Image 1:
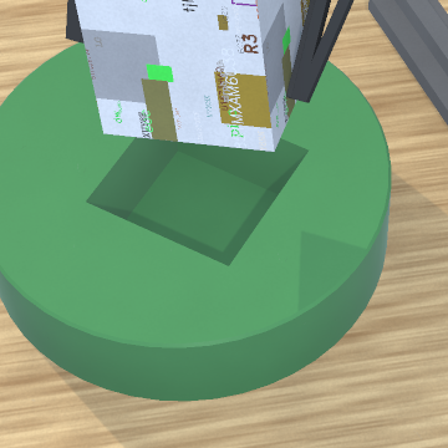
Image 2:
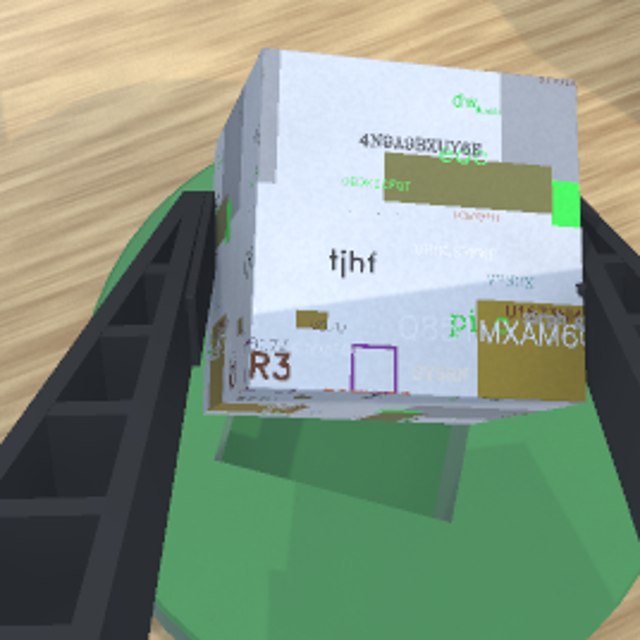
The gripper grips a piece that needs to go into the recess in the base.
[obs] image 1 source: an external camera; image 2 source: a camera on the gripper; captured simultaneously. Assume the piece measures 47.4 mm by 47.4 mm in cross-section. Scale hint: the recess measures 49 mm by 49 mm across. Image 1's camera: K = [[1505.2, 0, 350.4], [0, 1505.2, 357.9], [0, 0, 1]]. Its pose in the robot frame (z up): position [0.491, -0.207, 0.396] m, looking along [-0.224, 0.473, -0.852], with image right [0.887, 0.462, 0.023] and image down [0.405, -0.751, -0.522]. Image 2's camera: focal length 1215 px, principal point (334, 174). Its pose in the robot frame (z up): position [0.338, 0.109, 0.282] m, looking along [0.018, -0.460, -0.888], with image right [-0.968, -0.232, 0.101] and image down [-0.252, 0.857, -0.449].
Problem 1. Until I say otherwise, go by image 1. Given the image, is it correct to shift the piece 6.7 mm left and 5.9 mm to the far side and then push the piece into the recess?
No. Tilt the piece's upper end 3° right and 13° to the near side, pivoting on its leading end. Twist it 14° clockwise, as seen from its upper end. Then make that move, and slide it straight in.

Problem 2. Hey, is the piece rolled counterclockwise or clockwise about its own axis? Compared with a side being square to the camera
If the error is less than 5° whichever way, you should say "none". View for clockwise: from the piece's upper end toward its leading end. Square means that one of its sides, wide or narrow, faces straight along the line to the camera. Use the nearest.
Clockwise
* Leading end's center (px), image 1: (214, 90)
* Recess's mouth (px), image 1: (198, 175)
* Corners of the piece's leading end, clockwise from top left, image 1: (160, 34), (319, 49), (274, 152), (103, 134)
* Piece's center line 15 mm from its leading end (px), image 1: (207, 44)
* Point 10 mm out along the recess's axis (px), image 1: (196, 154)
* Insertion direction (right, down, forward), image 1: [-0.02, 0.52, 0.85]
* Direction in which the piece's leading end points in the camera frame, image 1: [0.06, 0.70, 0.71]
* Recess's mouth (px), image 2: (359, 376)
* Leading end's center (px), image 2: (342, 283)
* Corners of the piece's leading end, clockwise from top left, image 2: (215, 143), (468, 165), (470, 424), (202, 413)
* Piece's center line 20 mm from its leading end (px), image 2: (371, 262)
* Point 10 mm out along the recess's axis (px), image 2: (365, 361)
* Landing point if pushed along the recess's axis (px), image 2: (320, 360)
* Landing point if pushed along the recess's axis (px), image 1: (222, 189)

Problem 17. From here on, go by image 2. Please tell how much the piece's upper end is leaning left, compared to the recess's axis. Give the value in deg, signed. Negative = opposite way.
-11
